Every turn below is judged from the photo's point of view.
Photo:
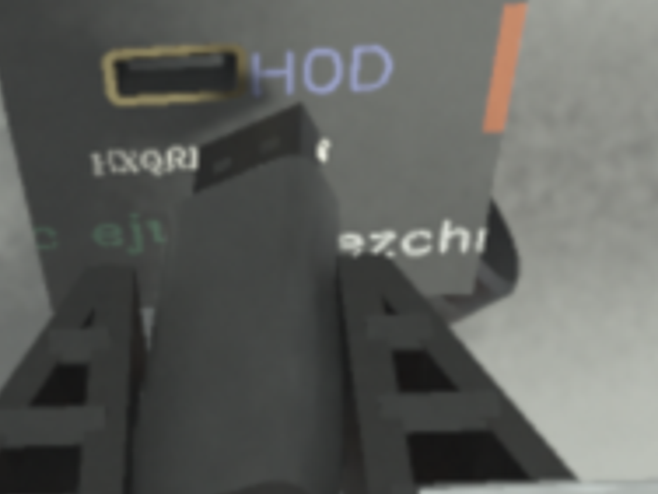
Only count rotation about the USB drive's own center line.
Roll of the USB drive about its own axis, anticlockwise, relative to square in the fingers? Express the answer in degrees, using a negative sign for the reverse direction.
+26.6
